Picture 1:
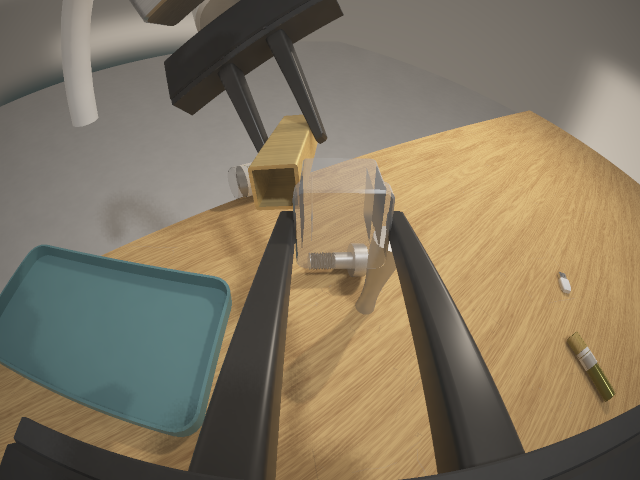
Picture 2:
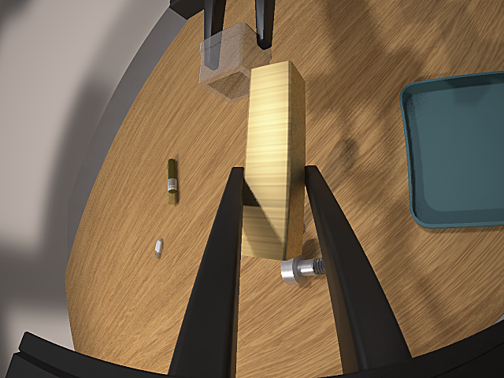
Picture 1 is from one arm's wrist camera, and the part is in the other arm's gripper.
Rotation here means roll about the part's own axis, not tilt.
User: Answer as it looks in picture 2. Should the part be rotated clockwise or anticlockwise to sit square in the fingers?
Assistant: Clockwise

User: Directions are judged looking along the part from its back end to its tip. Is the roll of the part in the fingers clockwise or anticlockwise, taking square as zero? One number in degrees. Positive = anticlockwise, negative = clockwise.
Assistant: +27.1

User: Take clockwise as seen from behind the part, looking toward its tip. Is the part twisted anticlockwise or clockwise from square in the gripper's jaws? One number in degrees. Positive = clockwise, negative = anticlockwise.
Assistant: -27.1

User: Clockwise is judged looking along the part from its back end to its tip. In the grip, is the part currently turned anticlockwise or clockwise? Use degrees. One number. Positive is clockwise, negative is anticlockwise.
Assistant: -27.1
